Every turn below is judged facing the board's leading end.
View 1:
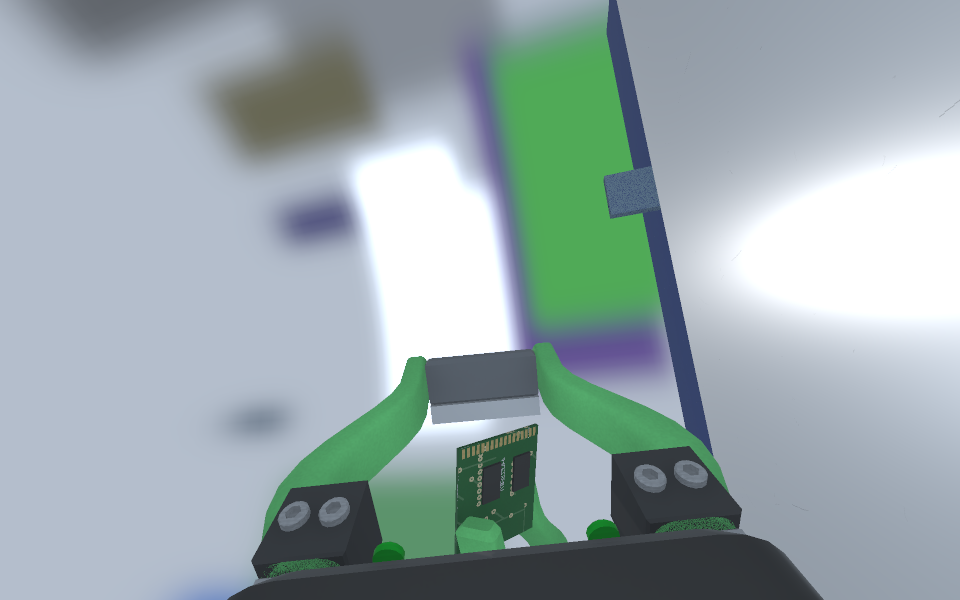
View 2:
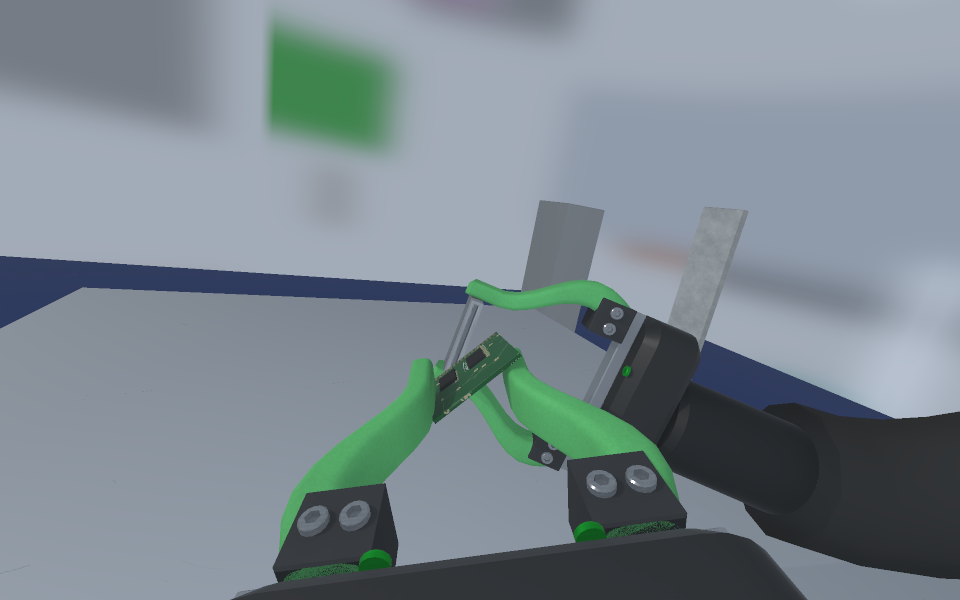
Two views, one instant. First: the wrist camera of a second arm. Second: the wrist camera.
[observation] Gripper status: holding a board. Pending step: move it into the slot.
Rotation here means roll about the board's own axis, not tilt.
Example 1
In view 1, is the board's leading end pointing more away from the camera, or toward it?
toward
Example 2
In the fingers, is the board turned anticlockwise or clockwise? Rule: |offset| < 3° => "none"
clockwise
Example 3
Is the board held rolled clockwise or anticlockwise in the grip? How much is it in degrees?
31° clockwise
